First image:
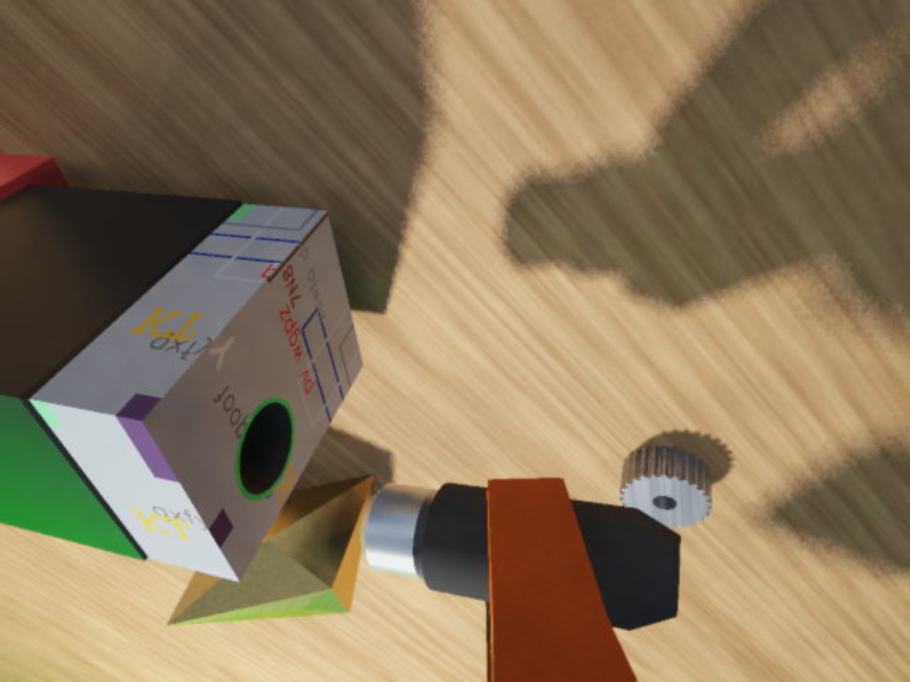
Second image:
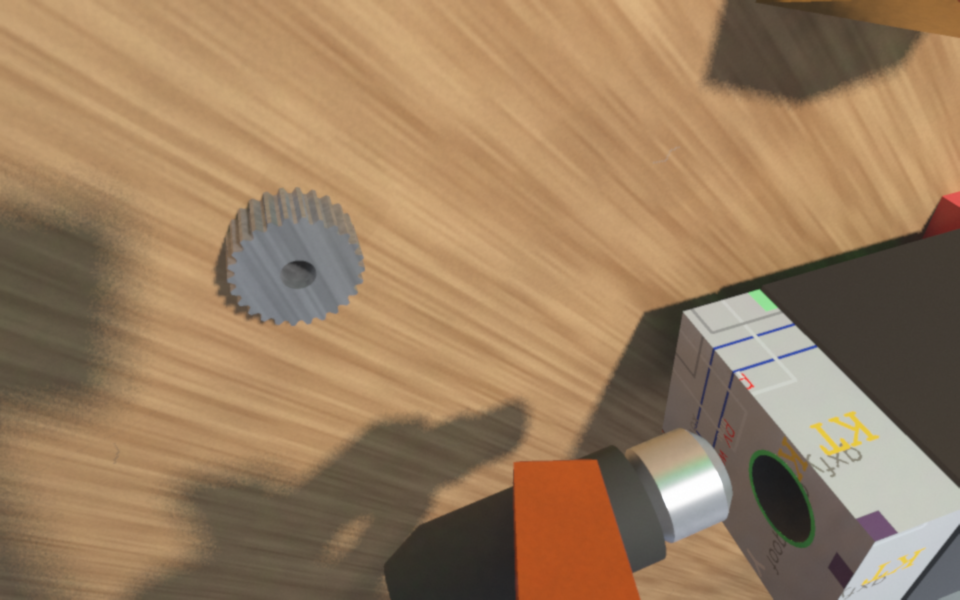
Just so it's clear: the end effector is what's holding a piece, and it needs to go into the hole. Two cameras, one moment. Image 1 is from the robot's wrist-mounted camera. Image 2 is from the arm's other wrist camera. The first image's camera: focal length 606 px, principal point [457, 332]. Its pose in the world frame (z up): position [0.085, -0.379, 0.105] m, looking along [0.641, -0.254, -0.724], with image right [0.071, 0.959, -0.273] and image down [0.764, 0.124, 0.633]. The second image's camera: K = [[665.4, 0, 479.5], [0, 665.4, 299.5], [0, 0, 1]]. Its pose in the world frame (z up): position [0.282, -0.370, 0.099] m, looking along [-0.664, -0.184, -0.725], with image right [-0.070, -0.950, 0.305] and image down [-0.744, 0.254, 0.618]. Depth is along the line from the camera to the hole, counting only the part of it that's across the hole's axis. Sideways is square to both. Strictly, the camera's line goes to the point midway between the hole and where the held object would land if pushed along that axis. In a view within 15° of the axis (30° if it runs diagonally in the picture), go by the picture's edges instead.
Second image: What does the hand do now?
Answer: Swing the piece's tail end 4 degrees up in the image and 6 degrees towards the camera, pivoting on its leading end. Move the piece 8.3 mm down in the image and 16.4 mm away from the camera. Then guide it straight in.
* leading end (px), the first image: [374, 523]
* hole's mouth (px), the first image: [267, 448]
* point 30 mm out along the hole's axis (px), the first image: [425, 478]
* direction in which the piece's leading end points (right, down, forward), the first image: [-0.94, -0.04, 0.34]
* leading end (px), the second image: [712, 467]
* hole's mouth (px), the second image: [779, 498]
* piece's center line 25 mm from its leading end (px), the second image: [573, 527]
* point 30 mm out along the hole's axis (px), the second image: [634, 549]
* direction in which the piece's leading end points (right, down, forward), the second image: [0.93, -0.35, 0.12]
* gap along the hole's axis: 17.4 mm
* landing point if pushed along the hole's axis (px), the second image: [803, 437]
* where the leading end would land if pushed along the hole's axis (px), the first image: [293, 505]
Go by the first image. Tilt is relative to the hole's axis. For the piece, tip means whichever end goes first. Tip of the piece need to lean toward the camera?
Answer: Yes
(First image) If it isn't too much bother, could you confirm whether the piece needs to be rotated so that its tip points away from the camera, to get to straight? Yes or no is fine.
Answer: No
